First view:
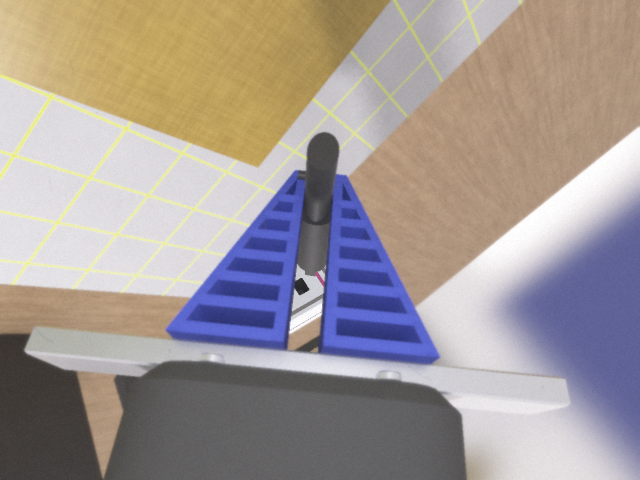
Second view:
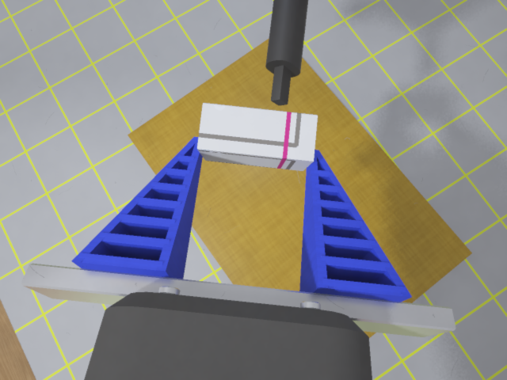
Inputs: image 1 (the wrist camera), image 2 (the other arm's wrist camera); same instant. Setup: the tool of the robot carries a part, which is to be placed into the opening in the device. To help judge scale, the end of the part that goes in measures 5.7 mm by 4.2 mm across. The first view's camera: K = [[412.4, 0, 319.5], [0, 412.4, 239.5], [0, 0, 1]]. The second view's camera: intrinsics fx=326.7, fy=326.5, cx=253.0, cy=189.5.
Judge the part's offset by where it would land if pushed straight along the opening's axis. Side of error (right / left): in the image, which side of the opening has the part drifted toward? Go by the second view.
Right

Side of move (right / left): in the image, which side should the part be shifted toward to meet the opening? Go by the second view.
Left

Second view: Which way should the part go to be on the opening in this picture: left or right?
left

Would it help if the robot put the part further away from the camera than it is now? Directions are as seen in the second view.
No
